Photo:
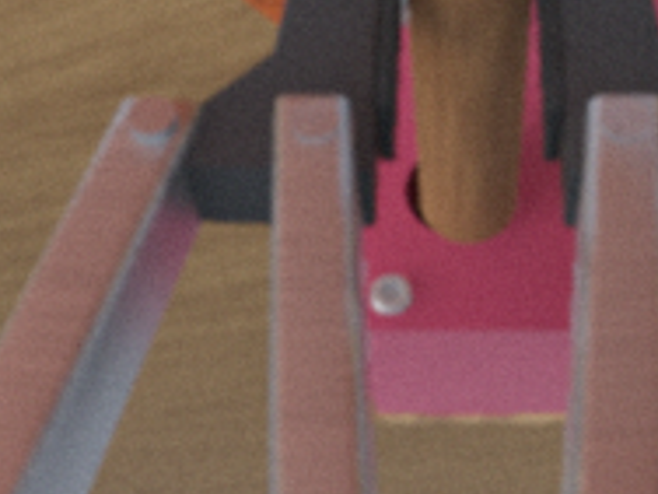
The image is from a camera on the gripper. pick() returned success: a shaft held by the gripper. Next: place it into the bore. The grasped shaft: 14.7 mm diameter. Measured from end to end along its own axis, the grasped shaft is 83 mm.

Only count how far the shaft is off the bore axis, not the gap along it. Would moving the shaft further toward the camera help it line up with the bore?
No
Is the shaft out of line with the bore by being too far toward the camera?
Yes
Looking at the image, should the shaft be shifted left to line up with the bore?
Yes
